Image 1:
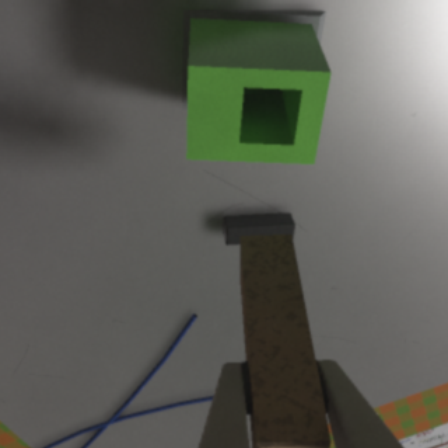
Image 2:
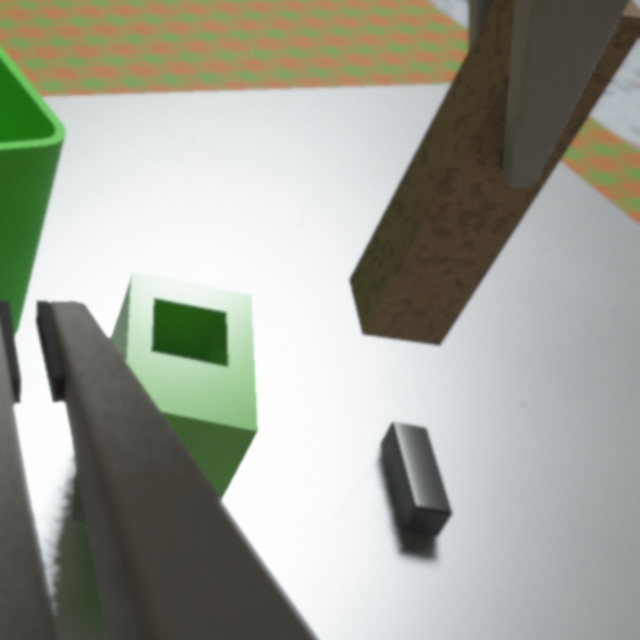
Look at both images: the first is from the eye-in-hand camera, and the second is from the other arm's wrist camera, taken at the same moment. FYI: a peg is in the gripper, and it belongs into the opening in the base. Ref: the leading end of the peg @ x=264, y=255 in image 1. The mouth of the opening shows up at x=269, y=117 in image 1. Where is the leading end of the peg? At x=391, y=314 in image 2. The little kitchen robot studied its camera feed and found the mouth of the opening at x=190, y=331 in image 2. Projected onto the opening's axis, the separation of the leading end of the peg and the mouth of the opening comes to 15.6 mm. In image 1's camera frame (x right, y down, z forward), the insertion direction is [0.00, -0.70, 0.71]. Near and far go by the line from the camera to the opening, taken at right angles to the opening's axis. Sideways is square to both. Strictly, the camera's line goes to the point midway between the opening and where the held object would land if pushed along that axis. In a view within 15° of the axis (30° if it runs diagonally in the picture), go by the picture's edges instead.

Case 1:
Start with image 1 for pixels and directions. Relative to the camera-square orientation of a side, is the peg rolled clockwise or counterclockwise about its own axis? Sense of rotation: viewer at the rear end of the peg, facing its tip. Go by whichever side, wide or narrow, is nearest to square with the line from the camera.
Clockwise
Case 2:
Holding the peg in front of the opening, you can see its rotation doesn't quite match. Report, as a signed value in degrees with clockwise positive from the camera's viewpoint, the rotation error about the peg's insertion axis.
-4 degrees
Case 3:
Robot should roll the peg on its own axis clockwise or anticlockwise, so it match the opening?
clockwise
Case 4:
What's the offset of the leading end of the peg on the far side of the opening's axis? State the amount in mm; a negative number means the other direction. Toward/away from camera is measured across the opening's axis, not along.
38.8
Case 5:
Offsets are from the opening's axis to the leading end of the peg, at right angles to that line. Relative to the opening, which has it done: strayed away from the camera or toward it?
away
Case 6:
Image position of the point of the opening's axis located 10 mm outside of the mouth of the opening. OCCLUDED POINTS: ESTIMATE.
x=272, y=132
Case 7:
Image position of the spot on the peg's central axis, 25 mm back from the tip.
x=271, y=304
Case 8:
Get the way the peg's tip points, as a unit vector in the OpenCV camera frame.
[-0.01, -0.70, 0.72]
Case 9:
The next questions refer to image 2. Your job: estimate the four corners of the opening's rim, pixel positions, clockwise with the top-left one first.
x=153, y=296, x=227, y=311, x=228, y=367, x=151, y=351
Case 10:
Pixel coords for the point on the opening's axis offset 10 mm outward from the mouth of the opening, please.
x=202, y=301
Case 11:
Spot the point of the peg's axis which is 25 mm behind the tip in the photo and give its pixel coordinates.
x=440, y=231
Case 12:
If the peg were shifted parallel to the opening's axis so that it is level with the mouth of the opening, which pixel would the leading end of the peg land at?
x=364, y=360
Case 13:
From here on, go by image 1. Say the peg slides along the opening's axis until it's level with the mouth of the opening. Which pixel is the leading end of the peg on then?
x=261, y=228
